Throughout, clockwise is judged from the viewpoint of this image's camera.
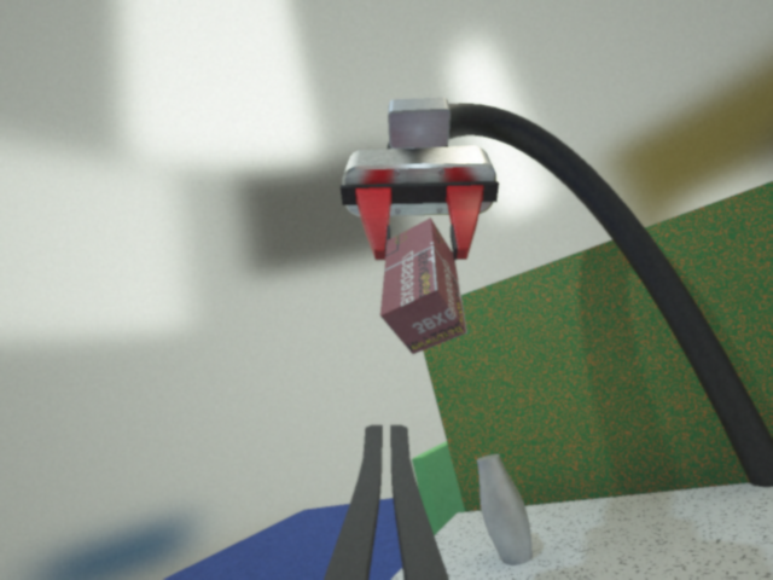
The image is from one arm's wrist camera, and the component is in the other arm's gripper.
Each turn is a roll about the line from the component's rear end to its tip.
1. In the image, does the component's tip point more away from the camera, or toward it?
Toward

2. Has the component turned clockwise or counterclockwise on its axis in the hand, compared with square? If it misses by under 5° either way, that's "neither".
Counterclockwise
